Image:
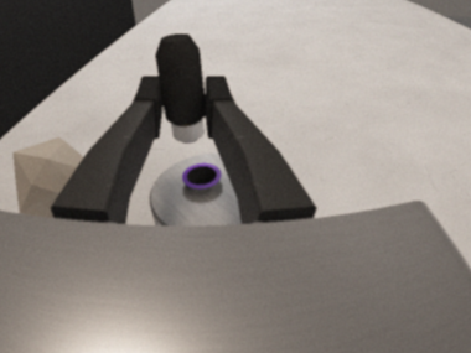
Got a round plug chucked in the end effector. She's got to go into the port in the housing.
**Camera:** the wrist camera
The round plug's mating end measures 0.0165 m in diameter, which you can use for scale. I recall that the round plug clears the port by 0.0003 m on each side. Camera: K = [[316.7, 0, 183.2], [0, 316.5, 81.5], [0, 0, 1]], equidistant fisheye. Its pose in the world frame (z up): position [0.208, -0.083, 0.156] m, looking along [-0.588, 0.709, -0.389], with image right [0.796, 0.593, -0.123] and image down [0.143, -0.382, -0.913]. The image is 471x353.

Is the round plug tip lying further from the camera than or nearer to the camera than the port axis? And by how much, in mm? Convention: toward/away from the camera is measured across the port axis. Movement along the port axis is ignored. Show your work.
Tip at (189, 137), port at (201, 175)
Gap along the axis ≈ 26.8 mm
Pushed straight in, it lands at (194, 176)
Its miss has a component of 0.1 px nearer to the camera
Scale that way ≈ 1.13 px/mm
Offset = 0.1 / 1.13 = 0.1 mm
Final answer: nearer, 0.1 mm
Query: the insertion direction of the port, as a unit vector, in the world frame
[0.00, 0.00, -1.00]
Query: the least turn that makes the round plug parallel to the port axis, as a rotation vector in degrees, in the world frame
[0, 0, 0]
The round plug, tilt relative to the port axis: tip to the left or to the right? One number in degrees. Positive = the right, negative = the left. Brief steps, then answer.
Tip at (189, 137)
50 mm back along its center line: (176, 44)
If it were straight, that would be at (176, 44)
The difference has a component of 0.1 px to the right
At about 2.21 px/mm, that's 0.1 / 2.21 = 0.0 mm
Its top leans asin(0.0 / 50) = 0° that way
Final answer: 0
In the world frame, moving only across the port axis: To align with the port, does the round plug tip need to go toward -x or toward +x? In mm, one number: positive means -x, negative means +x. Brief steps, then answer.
Move to the right ≈ 4.1 mm, along [0.77, 0.63, 0.00]
Move further from the camera ≈ 0.1 mm, along [-0.63, 0.77, 0.00]
x: 4.1 × 0.77 + 0.1 × -0.63 = 3.1 mm
Final answer: -3.1
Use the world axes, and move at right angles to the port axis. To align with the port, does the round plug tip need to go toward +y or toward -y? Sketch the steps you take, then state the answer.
Move to the right ≈ 4.1 mm, along [0.77, 0.63, 0.00]
Move further from the camera ≈ 0.1 mm, along [-0.63, 0.77, 0.00]
y: 4.1 × 0.63 + 0.1 × 0.77 = 2.7 mm
Final answer: +y
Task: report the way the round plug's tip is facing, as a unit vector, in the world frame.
[0.00, 0.00, -1.00]
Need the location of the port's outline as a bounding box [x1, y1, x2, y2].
[186, 165, 216, 185]
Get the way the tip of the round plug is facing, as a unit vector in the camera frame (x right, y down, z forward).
[0.12, 0.91, 0.39]
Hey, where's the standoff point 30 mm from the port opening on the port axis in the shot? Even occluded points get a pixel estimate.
(196, 130)
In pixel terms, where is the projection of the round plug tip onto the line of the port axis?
(196, 136)
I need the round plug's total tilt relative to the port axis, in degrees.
0 degrees
